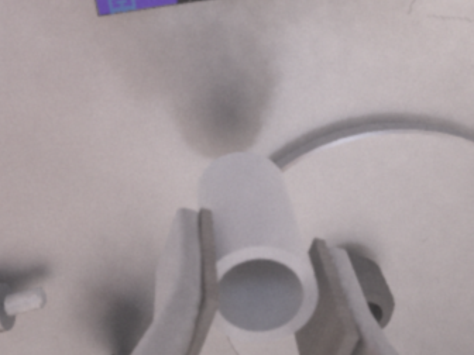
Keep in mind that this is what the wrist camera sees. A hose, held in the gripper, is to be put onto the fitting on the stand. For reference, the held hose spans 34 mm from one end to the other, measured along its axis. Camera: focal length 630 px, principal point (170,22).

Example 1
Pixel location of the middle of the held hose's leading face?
(241,192)
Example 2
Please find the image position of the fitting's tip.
(366,315)
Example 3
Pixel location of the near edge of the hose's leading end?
(228,153)
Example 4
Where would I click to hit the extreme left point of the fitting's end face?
(342,320)
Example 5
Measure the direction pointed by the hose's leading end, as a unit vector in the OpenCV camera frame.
[0.01, -0.30, 0.96]
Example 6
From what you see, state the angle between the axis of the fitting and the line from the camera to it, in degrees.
44.2°
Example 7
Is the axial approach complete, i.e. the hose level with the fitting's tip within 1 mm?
yes
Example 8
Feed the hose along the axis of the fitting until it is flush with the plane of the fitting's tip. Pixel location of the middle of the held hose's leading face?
(241,191)
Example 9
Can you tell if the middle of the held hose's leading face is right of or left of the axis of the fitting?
left
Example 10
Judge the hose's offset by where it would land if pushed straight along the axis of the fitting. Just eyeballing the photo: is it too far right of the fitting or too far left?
It's too far left.
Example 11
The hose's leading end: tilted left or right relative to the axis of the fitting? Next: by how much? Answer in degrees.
0.0°
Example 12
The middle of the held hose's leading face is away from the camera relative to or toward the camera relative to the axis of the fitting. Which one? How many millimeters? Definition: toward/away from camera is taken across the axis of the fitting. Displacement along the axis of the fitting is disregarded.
toward, 43 mm
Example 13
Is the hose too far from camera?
No
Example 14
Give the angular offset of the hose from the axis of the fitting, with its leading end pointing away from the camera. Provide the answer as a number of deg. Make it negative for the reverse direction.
0.0
